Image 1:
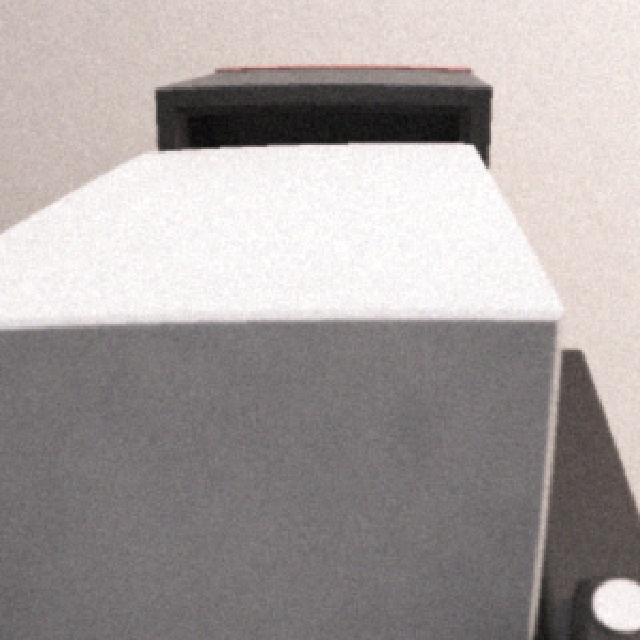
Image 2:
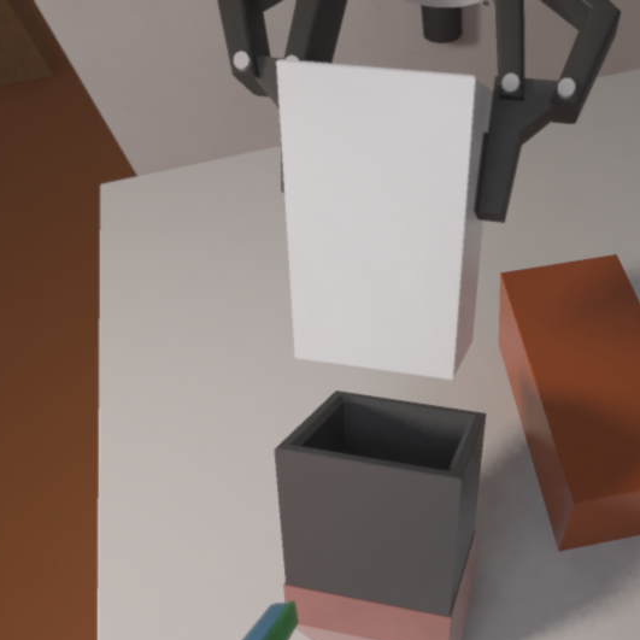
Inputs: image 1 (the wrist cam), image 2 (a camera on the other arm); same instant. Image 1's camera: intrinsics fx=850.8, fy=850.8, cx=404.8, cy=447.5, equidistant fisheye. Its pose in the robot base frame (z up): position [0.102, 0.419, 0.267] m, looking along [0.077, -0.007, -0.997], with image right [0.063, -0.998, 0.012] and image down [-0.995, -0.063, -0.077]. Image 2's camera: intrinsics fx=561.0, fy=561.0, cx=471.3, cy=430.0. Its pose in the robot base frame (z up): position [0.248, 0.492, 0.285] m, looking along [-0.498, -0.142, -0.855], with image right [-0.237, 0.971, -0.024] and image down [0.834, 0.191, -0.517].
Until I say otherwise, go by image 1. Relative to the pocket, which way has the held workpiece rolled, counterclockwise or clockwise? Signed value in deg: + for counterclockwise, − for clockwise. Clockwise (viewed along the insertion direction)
1.2
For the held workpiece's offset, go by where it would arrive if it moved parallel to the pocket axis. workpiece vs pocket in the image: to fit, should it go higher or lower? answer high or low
high
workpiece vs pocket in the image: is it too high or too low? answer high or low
low
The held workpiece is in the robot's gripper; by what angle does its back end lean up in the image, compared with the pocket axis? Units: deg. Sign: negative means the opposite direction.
0.0
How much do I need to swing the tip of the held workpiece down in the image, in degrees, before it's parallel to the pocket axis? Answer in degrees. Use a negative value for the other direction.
0.0
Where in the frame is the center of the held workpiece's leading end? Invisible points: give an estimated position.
[309, 268]
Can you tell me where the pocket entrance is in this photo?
[321, 218]
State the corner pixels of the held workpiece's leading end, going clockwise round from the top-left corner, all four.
[148, 155], [468, 147], [462, 378], [170, 380]
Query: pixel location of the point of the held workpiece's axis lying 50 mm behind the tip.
[258, 405]
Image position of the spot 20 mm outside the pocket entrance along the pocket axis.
[309, 245]
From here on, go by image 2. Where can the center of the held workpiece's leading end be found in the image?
[390, 350]
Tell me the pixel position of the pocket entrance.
[390, 428]
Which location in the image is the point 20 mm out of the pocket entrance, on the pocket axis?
[391, 376]
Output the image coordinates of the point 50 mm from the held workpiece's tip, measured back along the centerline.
[393, 187]
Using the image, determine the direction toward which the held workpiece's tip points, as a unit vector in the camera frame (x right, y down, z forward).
[-0.08, 0.89, 0.45]
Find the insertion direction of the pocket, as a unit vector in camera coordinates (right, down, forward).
[-0.08, 0.89, 0.45]
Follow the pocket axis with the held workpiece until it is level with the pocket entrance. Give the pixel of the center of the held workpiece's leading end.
[389, 426]
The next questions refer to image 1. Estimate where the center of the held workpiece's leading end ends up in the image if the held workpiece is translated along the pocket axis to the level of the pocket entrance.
[325, 226]
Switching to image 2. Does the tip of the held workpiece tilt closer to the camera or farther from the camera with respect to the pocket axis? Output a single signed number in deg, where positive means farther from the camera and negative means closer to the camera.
0.0
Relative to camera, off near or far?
Far
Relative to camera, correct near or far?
Near
